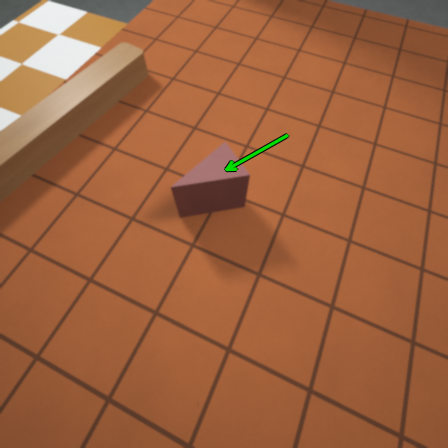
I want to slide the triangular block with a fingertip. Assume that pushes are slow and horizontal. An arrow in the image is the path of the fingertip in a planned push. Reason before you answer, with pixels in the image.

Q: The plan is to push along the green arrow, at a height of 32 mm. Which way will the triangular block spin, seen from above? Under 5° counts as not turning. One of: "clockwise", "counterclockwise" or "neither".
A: Center of mass: (216, 185)
Path: (286, 135) to (226, 169)
The line of the push goes through the center of mass.
That leaves almost no lever to turn it.
Answer: neither
